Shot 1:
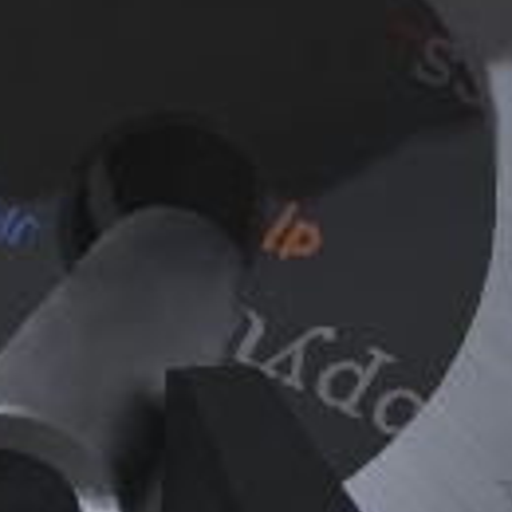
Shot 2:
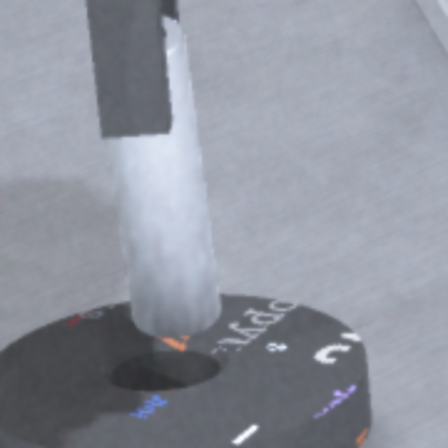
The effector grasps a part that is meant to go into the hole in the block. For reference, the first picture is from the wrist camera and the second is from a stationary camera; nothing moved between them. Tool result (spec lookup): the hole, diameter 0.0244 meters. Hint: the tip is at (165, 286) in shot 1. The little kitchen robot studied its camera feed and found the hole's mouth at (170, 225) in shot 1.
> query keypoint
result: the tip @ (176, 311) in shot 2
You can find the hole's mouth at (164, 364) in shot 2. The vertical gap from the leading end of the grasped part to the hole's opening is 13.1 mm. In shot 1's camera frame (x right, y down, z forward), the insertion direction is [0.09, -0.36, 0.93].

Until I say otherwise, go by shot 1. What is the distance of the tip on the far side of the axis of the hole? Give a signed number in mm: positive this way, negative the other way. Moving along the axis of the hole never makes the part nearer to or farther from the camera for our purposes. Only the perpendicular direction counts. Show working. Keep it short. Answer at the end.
Shot 1: tip at (165, 286), hole at (170, 225)
Shot 2: tip at (176, 311), hole at (164, 364)
Let g be the gap along the axis, d the offset away from shot 1's camera, and s the offset to the right in shot 1
s ≈ -2.6 mm
In shot 1 it looks 6.7 mm out along the axis: 0.25 g + 0.97 d + 0.02 s = 6.7
In shot 2 it looks 11.2 mm out along the axis: 0.92 g + 0.07 d + 0.4 s = 11.2
Solving: g = 13.0 mm, d = 3.6 mm
=> 3.6
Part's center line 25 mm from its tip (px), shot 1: (122, 350)
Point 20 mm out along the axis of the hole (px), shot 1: (183, 267)
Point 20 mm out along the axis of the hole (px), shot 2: (155, 280)
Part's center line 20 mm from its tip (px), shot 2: (166, 236)
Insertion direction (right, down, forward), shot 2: [0.13, 0.93, 0.33]
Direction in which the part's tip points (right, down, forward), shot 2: [0.17, 0.82, 0.55]
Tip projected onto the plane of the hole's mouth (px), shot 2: (182, 366)
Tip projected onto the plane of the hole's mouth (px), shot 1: (157, 257)
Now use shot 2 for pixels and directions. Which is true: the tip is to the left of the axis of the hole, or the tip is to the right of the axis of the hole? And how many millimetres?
4.0 mm right
